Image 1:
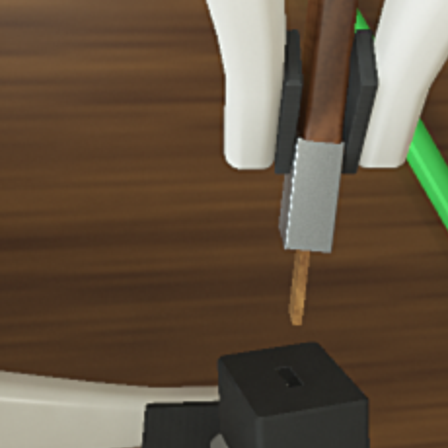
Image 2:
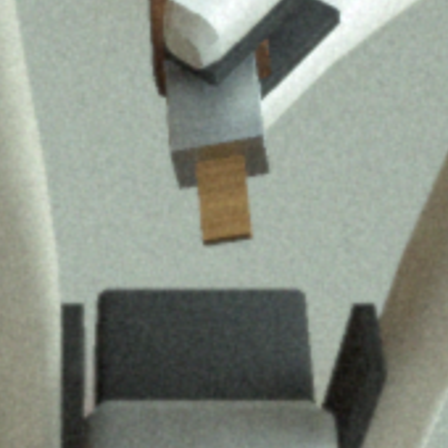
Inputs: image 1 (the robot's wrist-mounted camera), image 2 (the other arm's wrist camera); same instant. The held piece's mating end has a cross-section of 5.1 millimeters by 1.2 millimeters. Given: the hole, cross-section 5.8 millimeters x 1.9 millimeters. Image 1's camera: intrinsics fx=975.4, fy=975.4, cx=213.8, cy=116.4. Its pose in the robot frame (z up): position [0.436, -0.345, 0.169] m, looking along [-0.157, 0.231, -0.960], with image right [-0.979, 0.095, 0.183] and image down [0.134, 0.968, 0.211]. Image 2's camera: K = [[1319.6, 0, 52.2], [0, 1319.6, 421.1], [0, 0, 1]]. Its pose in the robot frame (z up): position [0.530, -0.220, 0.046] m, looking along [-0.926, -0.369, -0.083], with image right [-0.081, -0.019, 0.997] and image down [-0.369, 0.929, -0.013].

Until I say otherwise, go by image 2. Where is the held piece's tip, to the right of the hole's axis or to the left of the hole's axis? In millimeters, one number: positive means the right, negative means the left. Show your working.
Tip at [227, 239], hole at [194, 327]
Gap along the axis ≈ 10.2 mm
Pushed straight in, it lands at [233, 325]
Its miss has a component of 39.0 px to the right
Scale that way ≈ 10.09 px/mm
Offset = 39.0 / 10.09 = 3.9 mm
Final answer: +3.9
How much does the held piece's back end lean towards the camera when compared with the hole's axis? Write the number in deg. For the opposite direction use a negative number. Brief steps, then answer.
Tip at [227, 239]
20 mm back along its center line: [214, 103]
If it were straight, that would be at [217, 85]
The difference has a component of 16.2 px further from the camera
At about 5.85 px/mm, that's 16.2 / 5.85 = 2.8 mm
Its back end leans asin(2.8 / 20) = 8° that way, so its tip points nearer to the camera
Final answer: -8
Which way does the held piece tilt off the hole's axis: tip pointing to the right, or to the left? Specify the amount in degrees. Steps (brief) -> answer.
Tip at [227, 239]
20 mm back along its center line: [214, 103]
If it were straight, that would be at [217, 85]
The difference has a component of 3.2 px to the left
At about 9.14 px/mm, that's 3.2 / 9.14 = 0.4 mm
Its back end leans asin(0.4 / 20) = 1° that way, so its tip points to the right
Final answer: right, 1°
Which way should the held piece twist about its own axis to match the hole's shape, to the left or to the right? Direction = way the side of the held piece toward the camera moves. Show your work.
Across its tip, its midline runs from [202, 243] to [252, 235]
Matched to the hole, that would run from [202, 239] to [252, 239]
So it's rolled about 15° to the left
Final answer: right
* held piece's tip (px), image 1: [294, 318]
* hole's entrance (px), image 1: [289, 376]
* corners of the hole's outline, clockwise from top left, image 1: [276, 368], [288, 366], [303, 384], [290, 386]
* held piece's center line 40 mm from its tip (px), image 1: [330, 16]
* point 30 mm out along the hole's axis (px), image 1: [284, 165]
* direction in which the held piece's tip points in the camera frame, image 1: [-0.10, 0.98, 0.16]
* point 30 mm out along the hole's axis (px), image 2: [181, 88]
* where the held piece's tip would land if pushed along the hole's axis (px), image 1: [296, 389]
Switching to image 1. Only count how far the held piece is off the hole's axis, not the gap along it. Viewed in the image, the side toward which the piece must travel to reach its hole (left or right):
Left
